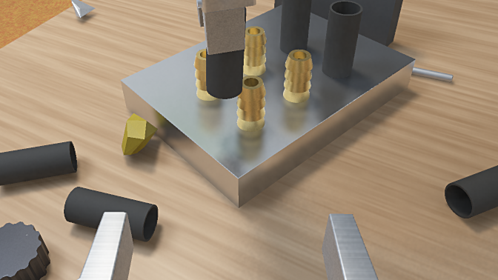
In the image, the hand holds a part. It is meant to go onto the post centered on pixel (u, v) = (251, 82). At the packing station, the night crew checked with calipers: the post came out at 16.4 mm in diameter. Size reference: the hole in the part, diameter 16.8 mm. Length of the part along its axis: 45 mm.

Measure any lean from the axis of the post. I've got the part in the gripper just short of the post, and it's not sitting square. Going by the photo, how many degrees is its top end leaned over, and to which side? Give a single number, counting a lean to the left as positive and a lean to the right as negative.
-3°
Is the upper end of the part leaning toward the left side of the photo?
No
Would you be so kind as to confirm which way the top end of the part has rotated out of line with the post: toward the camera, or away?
Away
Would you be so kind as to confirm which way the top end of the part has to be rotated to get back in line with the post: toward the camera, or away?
Toward
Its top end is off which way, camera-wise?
Away from the camera.
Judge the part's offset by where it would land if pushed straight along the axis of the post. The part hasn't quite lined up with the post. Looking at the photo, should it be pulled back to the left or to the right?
It should be pulled back to the right.
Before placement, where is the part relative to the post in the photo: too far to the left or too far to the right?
It's too far to the left.
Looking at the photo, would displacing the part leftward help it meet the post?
No
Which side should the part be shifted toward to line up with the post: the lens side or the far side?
the far side
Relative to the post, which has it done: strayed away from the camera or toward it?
toward
